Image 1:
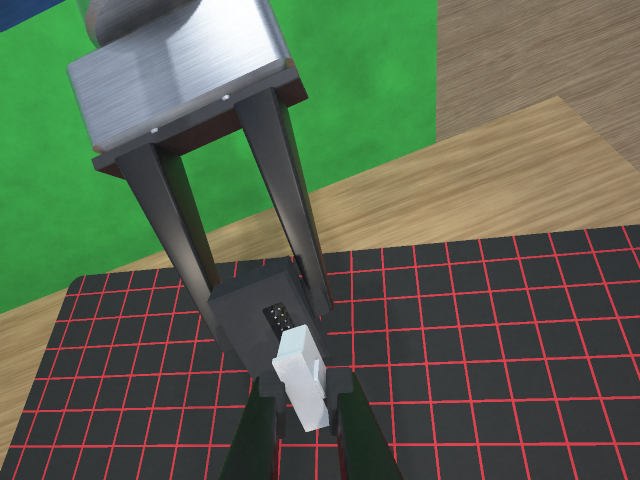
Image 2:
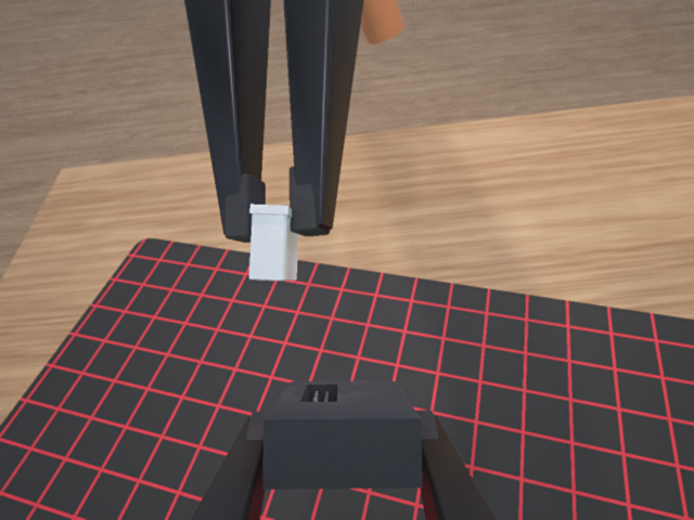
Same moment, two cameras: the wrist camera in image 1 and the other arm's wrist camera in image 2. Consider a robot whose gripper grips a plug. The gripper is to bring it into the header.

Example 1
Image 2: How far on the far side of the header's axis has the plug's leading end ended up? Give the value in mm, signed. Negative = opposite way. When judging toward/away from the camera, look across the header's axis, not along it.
-3.0
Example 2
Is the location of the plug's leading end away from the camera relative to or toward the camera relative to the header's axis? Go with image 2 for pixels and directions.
toward
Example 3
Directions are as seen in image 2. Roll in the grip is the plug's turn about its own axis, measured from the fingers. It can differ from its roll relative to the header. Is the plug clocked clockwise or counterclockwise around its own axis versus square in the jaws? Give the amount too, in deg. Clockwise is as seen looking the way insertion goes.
counterclockwise, 20 degrees
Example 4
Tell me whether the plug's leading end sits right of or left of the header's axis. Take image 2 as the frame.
left
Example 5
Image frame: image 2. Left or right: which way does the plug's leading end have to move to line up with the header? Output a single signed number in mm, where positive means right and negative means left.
12.2
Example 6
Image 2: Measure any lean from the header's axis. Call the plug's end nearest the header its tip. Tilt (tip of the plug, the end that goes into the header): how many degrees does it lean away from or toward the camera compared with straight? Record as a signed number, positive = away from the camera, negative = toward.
3°
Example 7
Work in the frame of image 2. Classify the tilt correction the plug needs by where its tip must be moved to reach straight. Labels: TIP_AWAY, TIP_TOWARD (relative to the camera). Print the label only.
TIP_TOWARD
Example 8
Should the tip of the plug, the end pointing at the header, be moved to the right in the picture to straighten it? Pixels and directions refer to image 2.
Yes
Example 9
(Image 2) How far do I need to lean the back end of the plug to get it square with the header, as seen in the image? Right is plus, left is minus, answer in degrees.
-2°
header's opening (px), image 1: (285, 330)
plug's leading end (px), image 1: (308, 358)
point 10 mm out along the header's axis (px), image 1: (283, 344)
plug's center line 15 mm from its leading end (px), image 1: (304, 387)
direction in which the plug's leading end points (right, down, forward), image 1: [0.04, -0.32, 0.95]
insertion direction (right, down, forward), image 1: [-0.02, -0.35, 0.94]
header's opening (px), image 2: (320, 392)
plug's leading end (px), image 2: (274, 279)
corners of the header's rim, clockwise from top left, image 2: (307, 384), (337, 384), (337, 401), (299, 402)
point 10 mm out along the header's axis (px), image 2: (320, 354)
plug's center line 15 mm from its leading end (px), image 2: (277, 223)
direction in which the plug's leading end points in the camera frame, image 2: [-0.04, 1.00, -0.04]
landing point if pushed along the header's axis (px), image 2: (273, 395)
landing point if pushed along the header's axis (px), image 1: (308, 311)
